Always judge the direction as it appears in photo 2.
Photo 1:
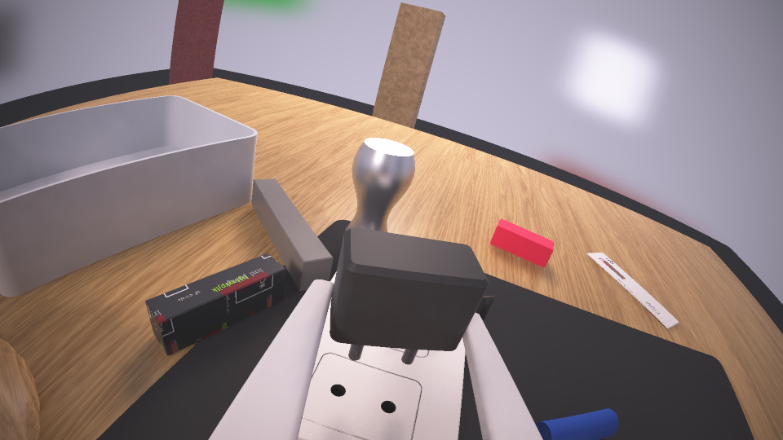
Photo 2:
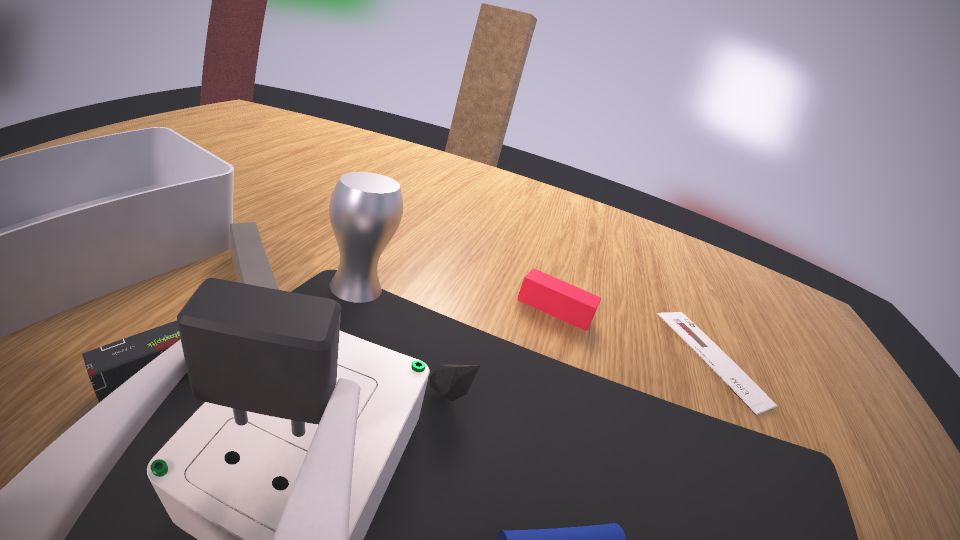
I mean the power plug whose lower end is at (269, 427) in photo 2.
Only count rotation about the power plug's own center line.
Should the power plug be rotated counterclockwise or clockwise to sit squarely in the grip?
clockwise
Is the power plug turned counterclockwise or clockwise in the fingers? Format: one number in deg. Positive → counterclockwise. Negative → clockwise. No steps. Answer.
8
